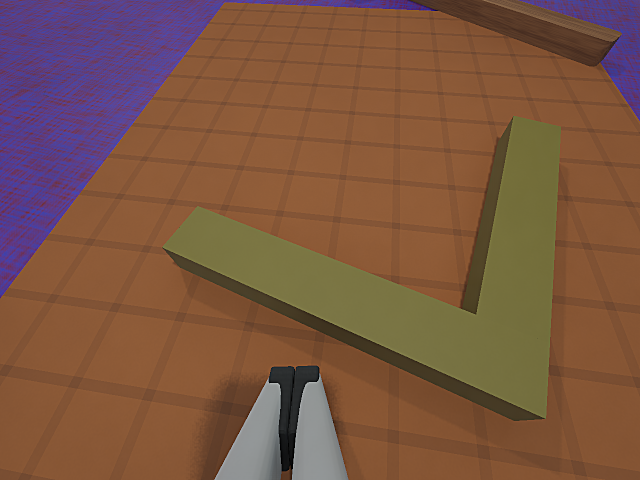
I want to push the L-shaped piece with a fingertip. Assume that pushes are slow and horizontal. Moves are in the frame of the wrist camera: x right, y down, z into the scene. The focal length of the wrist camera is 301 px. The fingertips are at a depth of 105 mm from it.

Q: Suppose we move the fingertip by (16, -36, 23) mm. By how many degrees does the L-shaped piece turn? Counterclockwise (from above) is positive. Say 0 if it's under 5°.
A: -10
